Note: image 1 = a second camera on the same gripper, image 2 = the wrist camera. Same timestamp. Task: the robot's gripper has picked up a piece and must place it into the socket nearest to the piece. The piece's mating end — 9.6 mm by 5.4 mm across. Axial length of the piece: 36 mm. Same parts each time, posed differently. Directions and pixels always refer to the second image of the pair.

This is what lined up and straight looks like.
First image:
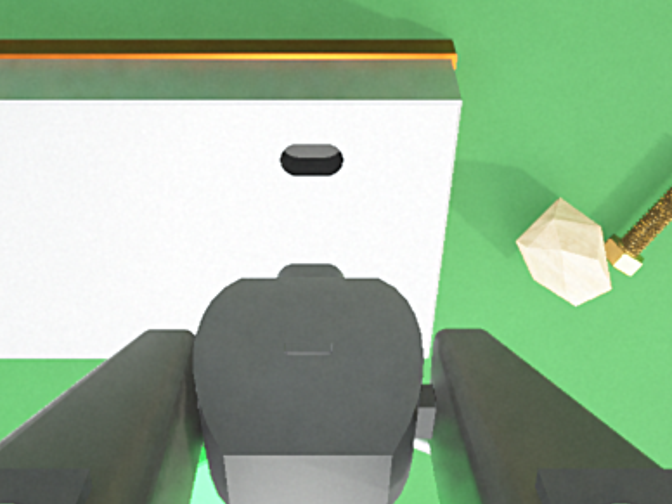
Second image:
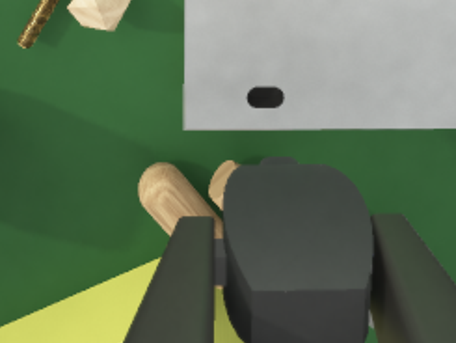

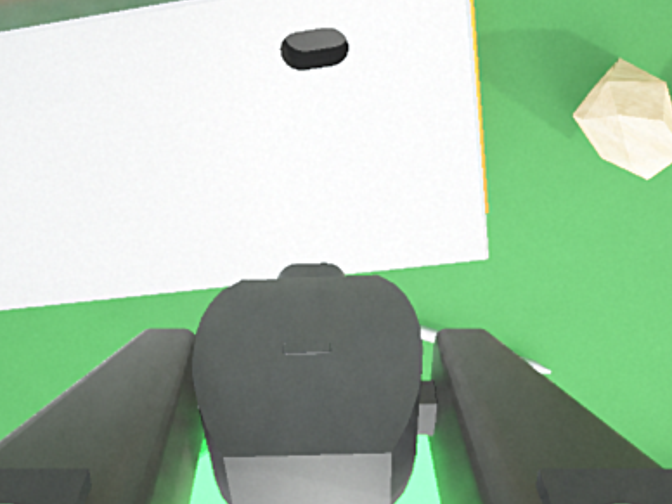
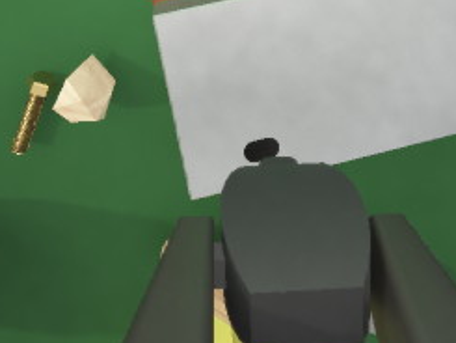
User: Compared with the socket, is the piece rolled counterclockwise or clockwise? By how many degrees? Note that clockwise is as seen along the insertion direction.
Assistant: 9° clockwise
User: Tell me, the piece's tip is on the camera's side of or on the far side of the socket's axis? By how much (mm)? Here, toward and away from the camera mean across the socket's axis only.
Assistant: 15.7 mm to the camera's side
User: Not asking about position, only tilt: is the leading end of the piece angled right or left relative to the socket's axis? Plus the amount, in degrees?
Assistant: 5° right
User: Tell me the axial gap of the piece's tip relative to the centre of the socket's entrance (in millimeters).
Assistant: 33.2
